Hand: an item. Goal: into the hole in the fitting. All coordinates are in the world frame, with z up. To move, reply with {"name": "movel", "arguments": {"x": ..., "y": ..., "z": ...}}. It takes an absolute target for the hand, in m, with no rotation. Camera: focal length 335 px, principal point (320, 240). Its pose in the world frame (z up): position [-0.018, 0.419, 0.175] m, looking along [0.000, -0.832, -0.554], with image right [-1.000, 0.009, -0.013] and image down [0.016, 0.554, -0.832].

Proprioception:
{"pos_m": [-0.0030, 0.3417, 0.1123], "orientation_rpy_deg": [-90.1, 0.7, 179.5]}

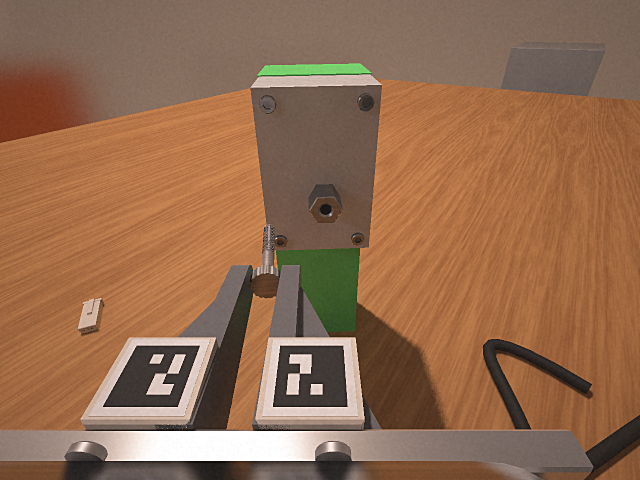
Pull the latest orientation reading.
[-90.1, 0.7, 179.5]
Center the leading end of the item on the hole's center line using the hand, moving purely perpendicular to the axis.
{"name": "movel", "arguments": {"x": -0.0239, "y": 0.3411, "z": 0.1123}}
